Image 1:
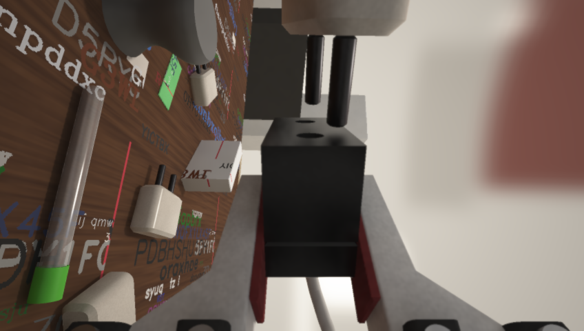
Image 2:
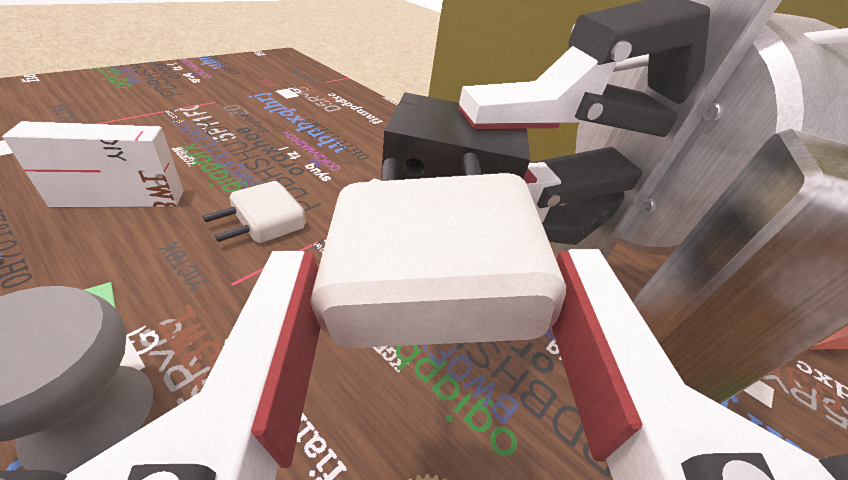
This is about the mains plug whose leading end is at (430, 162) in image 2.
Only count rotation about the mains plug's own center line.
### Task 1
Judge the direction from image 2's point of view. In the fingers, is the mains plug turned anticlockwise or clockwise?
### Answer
anticlockwise

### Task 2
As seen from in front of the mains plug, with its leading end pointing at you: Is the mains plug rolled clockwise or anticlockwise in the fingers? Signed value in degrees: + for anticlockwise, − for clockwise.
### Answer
-5
